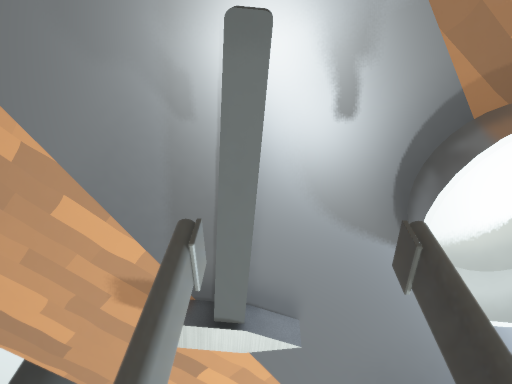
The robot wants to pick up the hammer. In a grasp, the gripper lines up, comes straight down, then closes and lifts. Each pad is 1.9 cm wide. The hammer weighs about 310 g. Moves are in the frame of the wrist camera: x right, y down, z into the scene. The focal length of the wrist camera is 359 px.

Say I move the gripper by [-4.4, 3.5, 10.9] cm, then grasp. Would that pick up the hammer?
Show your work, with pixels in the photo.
Open fingertips: [160, 271] and [260, 273]
Their height above the table: 0.6 cm
Way in: clear.
The fingers overlap it by 1.1 cm from their tips.
Width at the pads: 2.2 cm
Once gripped, the pads press on it head-on.
Weight: about 310 g
Center of mass: [226, 313], 3.1 cm horizontally from the middle of where it's gripped
The pads can hold that.
Answer: Yes
